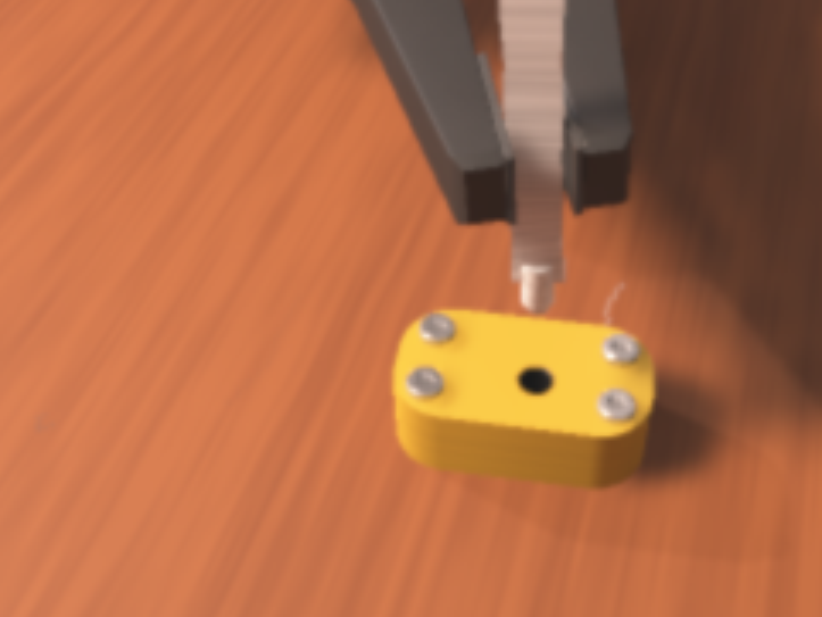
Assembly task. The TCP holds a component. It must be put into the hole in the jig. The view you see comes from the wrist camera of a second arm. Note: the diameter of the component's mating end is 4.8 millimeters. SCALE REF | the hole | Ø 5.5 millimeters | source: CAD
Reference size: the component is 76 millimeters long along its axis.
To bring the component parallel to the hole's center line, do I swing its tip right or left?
left
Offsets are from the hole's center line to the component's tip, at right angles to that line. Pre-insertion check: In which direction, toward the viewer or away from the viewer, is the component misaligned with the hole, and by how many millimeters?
Toward the viewer, 1 mm
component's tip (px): [538, 307]
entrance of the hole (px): [535, 380]
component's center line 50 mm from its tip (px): [532, 20]
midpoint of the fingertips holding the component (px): [544, 188]
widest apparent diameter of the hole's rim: 34 px
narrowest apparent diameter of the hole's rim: 27 px
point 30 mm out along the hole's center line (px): [544, 245]
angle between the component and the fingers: 90.0 degrees
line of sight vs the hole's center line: 39.0 degrees
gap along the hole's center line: 18 mm
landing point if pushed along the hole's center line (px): [533, 386]
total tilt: 3.2 degrees
